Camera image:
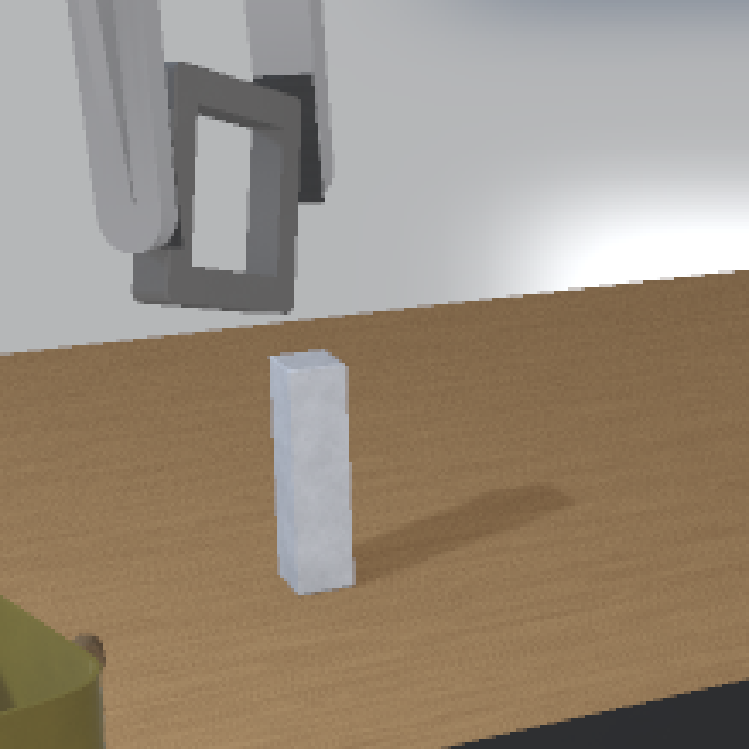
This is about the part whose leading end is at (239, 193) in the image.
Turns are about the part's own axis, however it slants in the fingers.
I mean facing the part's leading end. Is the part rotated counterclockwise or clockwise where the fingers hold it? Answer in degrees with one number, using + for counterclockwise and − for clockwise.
-15.0
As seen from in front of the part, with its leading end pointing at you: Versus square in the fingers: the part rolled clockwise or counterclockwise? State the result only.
Clockwise
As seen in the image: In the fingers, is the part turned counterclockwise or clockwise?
Clockwise
